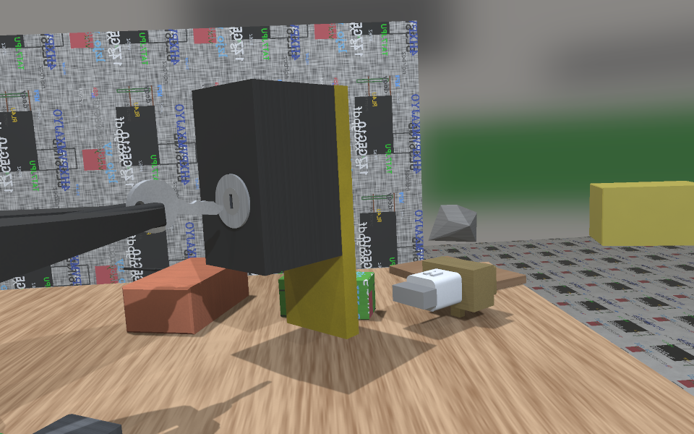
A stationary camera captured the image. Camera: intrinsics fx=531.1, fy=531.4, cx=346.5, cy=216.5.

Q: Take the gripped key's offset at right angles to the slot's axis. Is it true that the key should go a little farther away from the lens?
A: Yes
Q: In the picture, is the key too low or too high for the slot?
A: It's too low in the picture.
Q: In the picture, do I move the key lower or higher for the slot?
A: Move it higher in the picture.
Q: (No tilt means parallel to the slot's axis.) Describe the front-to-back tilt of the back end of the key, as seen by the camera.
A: Leaning toward the camera
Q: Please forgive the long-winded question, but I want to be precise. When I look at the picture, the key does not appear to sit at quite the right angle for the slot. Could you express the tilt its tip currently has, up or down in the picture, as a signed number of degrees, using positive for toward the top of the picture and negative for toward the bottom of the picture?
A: -7°
